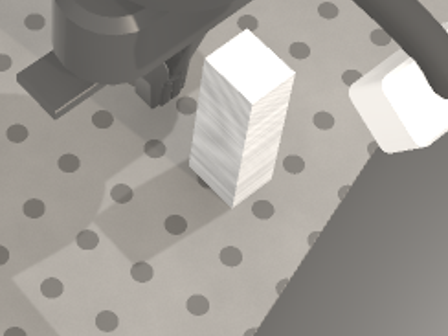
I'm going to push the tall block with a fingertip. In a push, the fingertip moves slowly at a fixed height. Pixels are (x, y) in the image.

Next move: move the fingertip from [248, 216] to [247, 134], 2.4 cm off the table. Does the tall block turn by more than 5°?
Yes.
